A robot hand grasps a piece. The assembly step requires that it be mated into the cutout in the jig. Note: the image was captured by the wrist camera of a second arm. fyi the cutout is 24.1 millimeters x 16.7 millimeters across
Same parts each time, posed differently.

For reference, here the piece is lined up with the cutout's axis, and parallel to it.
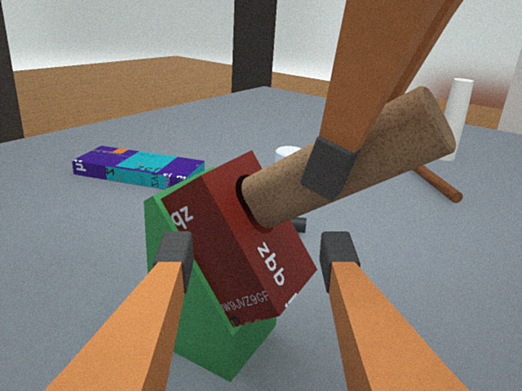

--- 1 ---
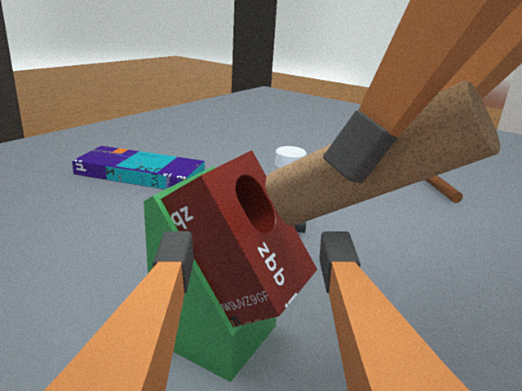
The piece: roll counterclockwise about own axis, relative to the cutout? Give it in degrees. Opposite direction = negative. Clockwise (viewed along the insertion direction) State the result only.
0

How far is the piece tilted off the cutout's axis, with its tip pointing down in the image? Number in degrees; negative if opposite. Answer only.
-2

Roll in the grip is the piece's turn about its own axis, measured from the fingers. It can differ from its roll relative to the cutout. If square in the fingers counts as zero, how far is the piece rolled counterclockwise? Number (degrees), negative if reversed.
23

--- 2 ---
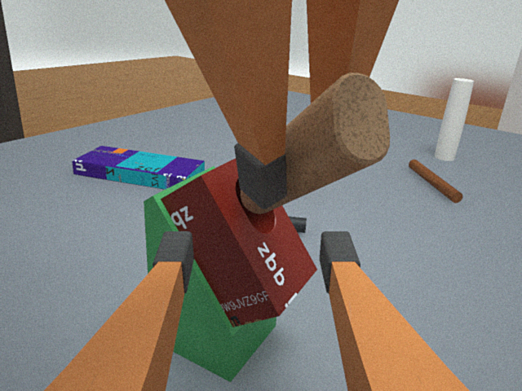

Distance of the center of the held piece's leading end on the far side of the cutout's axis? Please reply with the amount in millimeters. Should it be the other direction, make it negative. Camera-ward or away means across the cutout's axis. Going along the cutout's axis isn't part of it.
-2

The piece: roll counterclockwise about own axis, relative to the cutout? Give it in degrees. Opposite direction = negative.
-32

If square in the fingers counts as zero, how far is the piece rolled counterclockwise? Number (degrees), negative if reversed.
-32

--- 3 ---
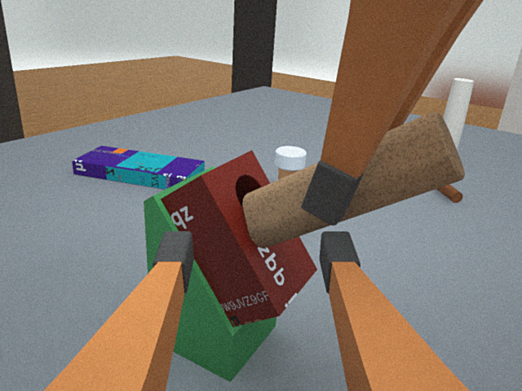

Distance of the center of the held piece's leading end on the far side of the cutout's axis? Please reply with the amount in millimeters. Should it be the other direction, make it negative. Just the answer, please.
-6

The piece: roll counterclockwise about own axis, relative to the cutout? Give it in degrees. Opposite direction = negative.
-24

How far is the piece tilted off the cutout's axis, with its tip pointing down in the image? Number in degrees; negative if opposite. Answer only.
-2

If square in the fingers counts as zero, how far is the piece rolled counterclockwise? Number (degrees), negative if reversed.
-24
